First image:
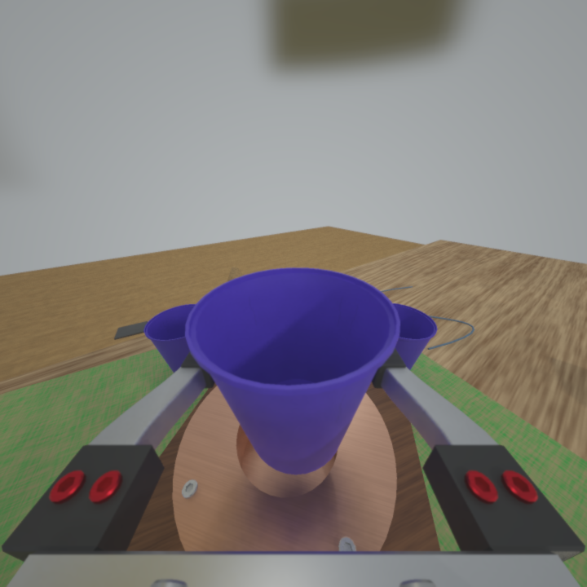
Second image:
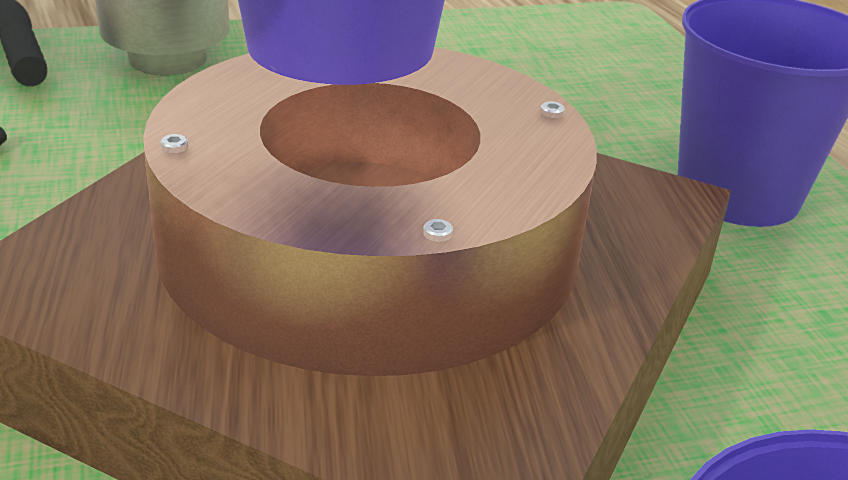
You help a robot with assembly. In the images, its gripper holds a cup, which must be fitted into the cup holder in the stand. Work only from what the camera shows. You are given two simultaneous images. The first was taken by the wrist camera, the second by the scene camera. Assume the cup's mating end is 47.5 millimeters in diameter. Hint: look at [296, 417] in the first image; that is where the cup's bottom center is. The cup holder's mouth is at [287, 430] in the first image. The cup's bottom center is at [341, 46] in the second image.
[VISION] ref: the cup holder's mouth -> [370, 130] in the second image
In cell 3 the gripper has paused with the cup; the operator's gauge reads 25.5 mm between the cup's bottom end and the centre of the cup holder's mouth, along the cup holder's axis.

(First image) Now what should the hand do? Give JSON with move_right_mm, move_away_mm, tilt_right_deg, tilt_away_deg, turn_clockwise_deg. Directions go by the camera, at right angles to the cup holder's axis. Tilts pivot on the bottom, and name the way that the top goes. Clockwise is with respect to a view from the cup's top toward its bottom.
{"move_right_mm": -4.9, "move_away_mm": 7.6, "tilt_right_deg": 1, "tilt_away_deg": 1, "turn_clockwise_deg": 0}

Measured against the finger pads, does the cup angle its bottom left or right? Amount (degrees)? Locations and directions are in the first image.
2 deg right
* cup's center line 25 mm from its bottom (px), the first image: [295, 384]
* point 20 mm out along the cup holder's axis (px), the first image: [286, 410]
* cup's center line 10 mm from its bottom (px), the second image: [341, 8]
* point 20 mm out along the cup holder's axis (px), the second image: [373, 62]
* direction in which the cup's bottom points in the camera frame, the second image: [-0.05, 0.84, 0.54]
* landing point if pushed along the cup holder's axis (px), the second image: [339, 134]
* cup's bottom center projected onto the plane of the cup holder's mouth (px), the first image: [296, 444]
